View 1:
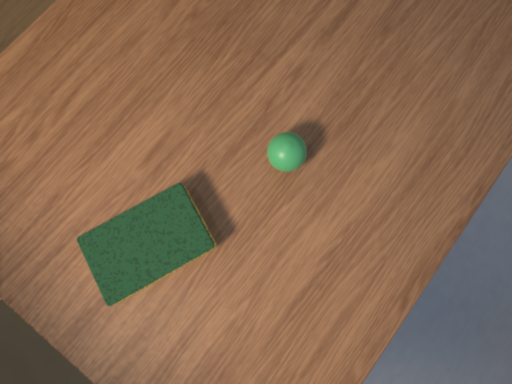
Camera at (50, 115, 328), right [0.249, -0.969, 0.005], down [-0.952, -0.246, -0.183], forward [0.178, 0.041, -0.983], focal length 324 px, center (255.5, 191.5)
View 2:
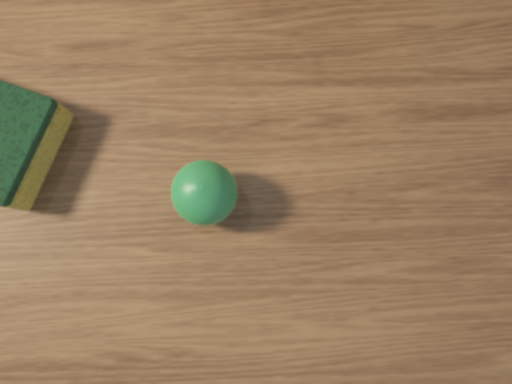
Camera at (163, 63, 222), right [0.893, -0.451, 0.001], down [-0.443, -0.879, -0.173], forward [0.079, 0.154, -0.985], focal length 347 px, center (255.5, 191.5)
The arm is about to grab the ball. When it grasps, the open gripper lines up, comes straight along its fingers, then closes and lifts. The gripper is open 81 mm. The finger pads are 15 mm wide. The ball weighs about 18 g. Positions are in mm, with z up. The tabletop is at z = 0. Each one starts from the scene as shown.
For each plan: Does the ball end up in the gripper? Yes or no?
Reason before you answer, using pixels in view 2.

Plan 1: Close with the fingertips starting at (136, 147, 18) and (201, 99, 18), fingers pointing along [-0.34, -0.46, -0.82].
Open fingertips: (154, 148) and (284, 170)
Their height above the table: 18 mm
Way in: clear.
The fingers overlap it by 5 mm from their tips.
They only catch its edge, so the first finger pushes it aside.
Answer: No

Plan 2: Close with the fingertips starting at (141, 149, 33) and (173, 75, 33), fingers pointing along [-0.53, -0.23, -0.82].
Open fingertips: (152, 134) and (261, 224)
Their height above the table: 33 mm
Way in: clear.
The fingers overlap it by 5 mm from their tips.
They meet a corner or a slope.
That's too steep for friction to hold.
Answer: No
